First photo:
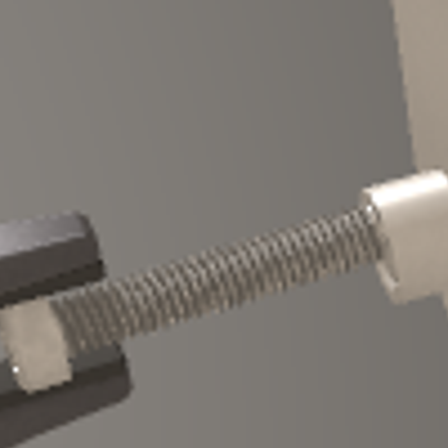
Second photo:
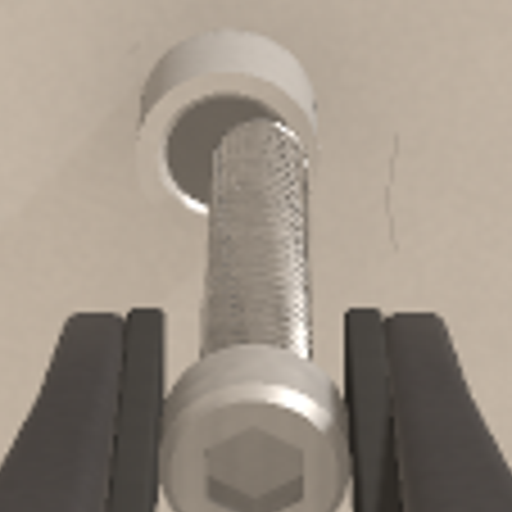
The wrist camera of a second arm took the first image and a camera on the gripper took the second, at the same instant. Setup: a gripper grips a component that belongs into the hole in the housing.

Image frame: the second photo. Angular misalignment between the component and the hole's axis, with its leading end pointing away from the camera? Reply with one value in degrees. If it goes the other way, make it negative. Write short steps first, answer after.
If it were straight, the component would be seen about 24° from end-on
It's seen about 25° from end-on
Its tail end leans 25 - 24 = 1° further from the camera, so its leading end points nearer to the camera
So: -1
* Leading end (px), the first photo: (375, 231)
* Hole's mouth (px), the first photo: (380, 246)
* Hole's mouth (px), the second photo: (227, 157)
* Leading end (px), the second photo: (260, 161)
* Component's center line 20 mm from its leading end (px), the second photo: (257, 323)
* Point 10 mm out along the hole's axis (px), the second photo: (225, 227)
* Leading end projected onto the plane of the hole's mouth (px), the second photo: (260, 160)
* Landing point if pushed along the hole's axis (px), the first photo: (378, 230)
